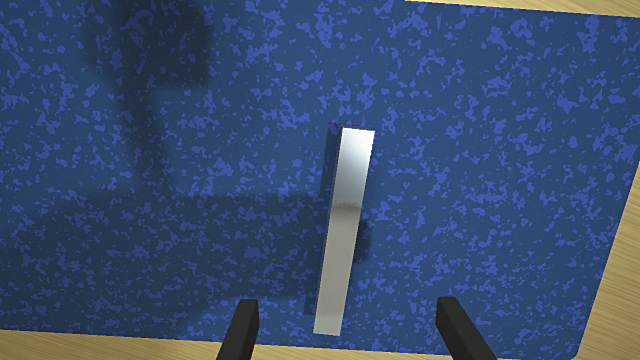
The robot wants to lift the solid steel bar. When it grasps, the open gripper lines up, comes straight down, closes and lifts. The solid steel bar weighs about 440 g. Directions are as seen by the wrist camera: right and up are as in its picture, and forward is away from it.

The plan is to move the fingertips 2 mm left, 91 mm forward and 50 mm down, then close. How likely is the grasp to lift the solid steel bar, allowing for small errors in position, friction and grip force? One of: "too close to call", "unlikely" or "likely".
unlikely

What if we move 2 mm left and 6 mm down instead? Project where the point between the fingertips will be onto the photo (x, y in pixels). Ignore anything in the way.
(343, 325)

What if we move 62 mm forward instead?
(338, 270)

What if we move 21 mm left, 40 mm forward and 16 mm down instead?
(303, 309)

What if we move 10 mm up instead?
(347, 287)
